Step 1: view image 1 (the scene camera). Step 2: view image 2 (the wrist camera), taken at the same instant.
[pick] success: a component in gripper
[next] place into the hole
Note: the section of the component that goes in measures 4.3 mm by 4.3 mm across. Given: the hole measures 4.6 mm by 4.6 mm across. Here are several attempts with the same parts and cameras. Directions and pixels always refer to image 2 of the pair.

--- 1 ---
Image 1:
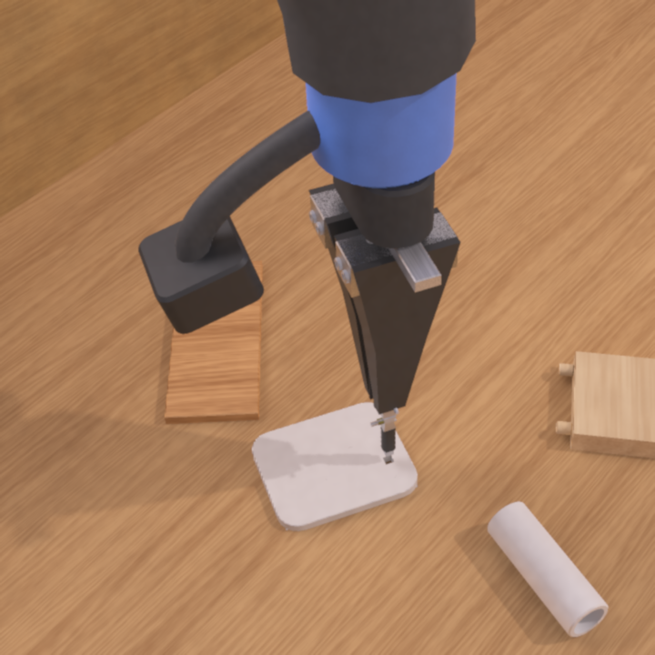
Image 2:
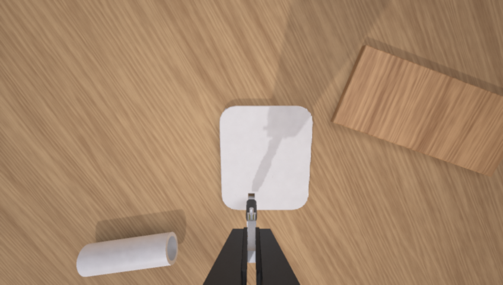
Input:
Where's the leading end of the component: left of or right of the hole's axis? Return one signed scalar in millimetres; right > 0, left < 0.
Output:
0.0

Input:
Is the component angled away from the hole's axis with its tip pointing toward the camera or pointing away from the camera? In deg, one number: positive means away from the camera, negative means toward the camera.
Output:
0

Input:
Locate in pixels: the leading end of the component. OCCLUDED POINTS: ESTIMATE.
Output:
(251, 200)

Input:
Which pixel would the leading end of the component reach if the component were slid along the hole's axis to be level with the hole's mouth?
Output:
(251, 196)

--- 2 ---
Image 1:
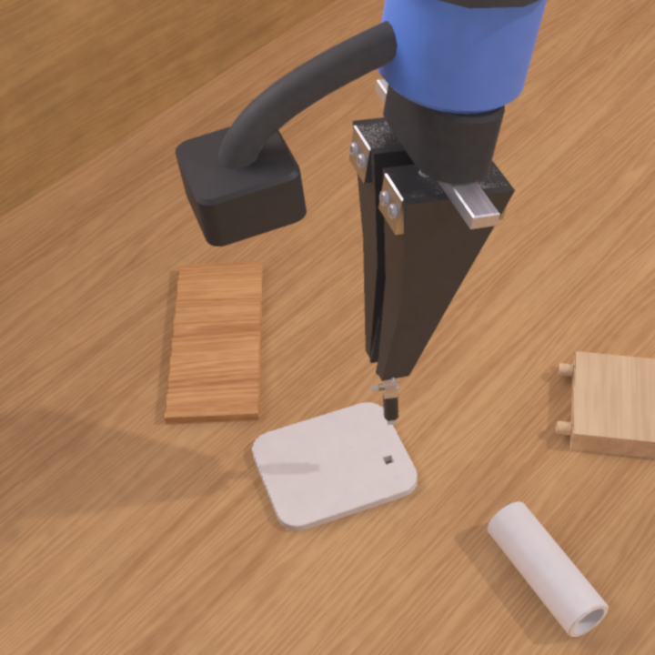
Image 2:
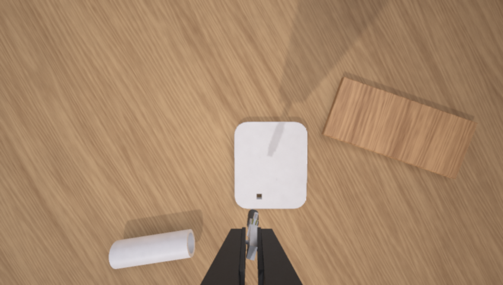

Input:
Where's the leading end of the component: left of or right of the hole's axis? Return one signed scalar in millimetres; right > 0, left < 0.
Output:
-5.6

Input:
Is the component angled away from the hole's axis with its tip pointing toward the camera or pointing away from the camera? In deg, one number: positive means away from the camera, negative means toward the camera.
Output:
2

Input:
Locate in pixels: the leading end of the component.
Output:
(253, 212)

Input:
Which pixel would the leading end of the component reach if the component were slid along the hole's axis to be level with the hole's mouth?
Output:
(252, 195)
